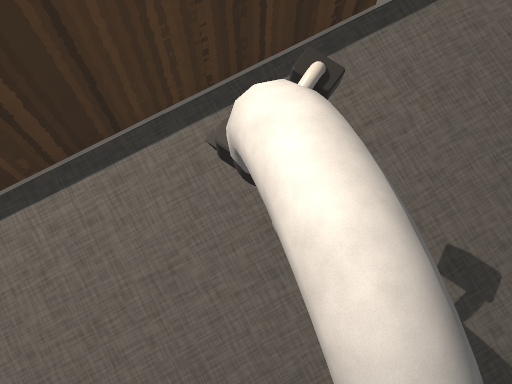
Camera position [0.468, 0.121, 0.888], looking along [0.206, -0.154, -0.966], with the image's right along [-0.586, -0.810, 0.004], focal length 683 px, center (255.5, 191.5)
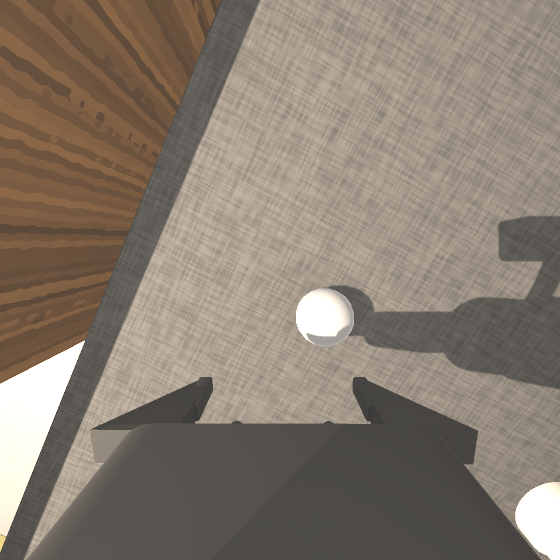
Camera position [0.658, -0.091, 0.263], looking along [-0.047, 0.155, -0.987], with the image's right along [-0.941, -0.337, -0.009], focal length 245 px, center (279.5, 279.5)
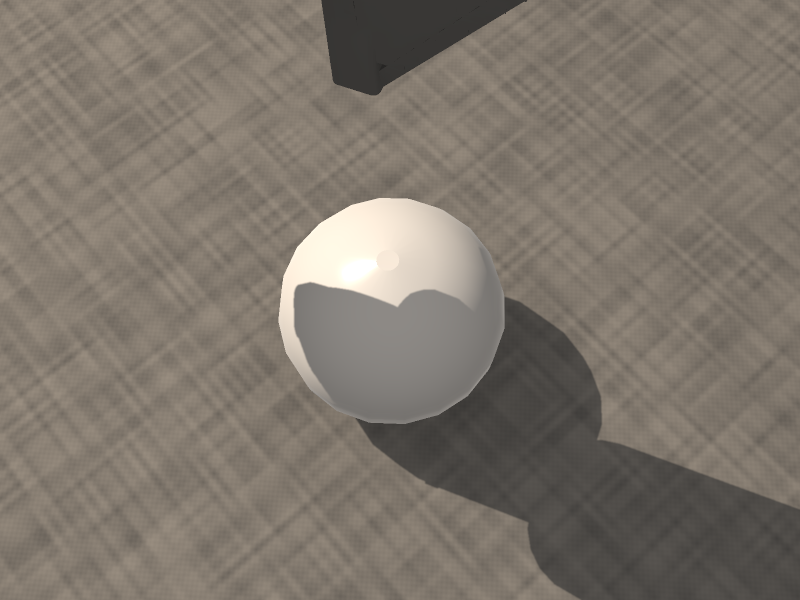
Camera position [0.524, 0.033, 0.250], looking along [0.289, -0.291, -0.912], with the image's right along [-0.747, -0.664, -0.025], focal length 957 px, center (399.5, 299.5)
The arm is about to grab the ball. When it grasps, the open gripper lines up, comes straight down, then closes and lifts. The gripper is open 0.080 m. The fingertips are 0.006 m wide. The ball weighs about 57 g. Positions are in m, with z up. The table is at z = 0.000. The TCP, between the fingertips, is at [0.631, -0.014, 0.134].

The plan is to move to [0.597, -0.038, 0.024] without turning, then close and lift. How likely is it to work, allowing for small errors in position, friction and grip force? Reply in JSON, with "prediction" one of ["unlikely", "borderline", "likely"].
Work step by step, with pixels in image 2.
Open fingertips: [282, 310] and [361, 310]
Their height above the table: 0.024 m
Way in: clear.
The fingers overlap it by 0.033 m from their tips.
Width at the pads: 0.056 m
Once gripped, the pads press on it head-on.
Weight: about 57 g
Center of mass: [324, 316], 0.006 m horizontally from the middle of where it's gripped
The pads can hold that.
Answer: {"prediction": "likely"}

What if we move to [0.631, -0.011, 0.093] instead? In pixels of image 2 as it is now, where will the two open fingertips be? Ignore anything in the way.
[226, 355] and [335, 355]

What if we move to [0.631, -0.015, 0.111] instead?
[223, 362] and [343, 362]
